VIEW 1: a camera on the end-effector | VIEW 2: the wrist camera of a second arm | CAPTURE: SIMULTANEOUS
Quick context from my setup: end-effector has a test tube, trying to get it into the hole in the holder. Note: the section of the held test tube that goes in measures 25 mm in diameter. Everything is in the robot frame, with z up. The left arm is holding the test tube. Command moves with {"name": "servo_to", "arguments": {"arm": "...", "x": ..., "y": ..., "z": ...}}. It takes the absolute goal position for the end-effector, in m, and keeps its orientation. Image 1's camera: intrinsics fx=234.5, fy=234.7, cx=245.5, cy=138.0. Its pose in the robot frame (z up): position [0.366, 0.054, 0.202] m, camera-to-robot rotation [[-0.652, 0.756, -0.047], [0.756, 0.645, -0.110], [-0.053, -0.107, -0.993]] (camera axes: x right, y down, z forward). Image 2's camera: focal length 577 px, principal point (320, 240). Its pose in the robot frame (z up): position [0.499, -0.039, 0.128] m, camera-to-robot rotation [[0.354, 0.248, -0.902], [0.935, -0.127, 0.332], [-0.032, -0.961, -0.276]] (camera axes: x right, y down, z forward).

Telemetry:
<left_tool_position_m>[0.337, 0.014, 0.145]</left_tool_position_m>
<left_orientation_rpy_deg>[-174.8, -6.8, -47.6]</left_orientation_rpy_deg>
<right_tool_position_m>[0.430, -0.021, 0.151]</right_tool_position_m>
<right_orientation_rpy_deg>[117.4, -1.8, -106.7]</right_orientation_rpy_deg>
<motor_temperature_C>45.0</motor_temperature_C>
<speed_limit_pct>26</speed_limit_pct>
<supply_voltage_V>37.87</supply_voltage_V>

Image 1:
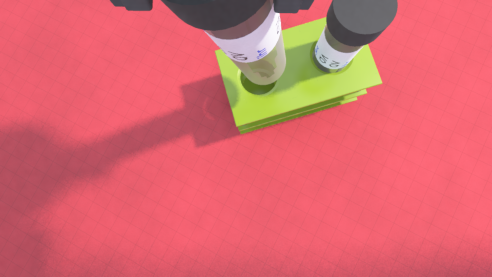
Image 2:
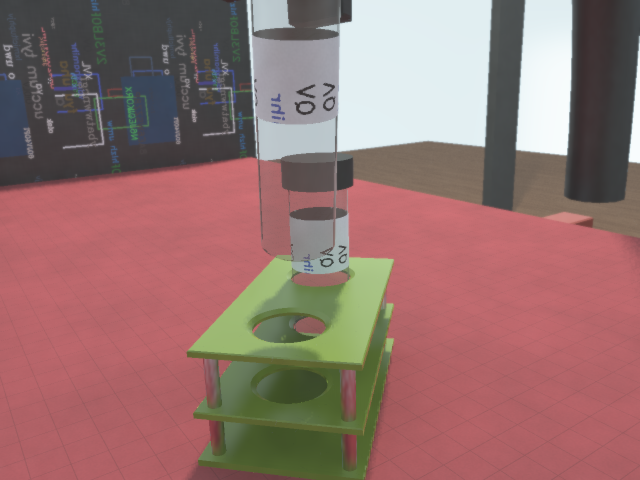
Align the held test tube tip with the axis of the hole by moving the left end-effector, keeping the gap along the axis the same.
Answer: {"name": "servo_to", "arguments": {"arm": "left", "x": 0.336, "y": 0.009, "z": 0.145}}
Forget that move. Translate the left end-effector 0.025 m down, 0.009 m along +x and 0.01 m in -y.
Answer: {"name": "servo_to", "arguments": {"arm": "left", "x": 0.346, "y": 0.004, "z": 0.120}}
